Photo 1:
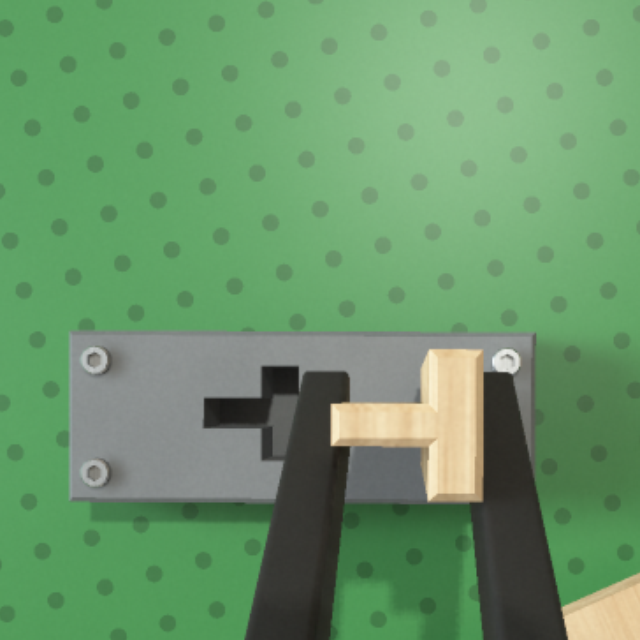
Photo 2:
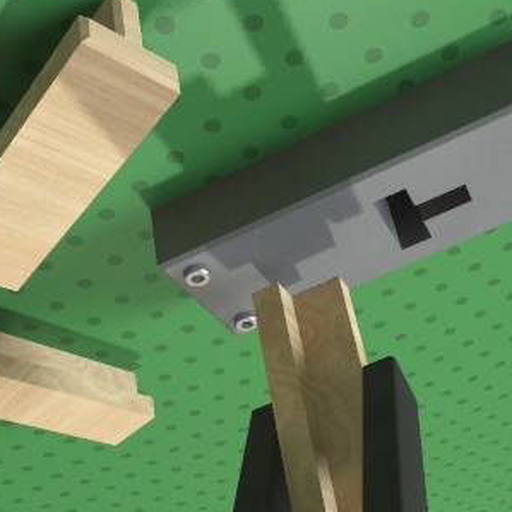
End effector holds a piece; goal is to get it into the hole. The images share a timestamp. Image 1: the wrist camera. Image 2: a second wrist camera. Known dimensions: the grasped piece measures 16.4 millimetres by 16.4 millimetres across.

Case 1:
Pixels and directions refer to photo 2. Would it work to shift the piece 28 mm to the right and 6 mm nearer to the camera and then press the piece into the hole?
Yes. It's already straight, so go ahead.
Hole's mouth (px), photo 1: [251, 413]
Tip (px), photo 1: [407, 416]
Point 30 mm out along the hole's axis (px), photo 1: [214, 415]
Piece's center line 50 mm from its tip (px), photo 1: [407, 423]
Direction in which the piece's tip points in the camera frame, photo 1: [0.01, -0.01, 1.00]
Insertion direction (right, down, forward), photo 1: [0.01, -0.01, 1.00]
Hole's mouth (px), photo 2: [427, 210]
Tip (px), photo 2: [305, 294]
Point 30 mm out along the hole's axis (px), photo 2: [469, 335]
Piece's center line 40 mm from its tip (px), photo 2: [346, 474]
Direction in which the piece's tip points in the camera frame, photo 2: [-0.21, -0.85, 0.48]
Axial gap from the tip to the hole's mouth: 7 mm
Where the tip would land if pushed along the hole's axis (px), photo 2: [299, 265]
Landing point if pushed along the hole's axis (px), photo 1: [407, 415]
